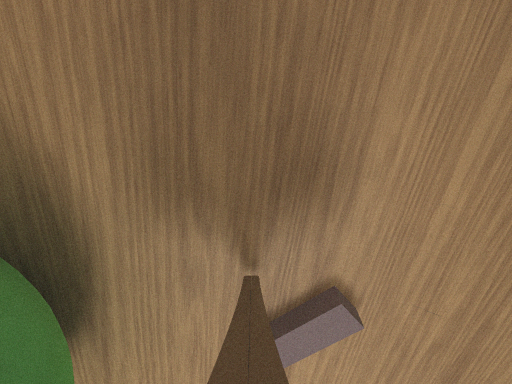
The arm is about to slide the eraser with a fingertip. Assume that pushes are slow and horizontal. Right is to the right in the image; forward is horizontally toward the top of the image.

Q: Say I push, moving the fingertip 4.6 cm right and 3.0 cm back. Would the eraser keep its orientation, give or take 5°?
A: No
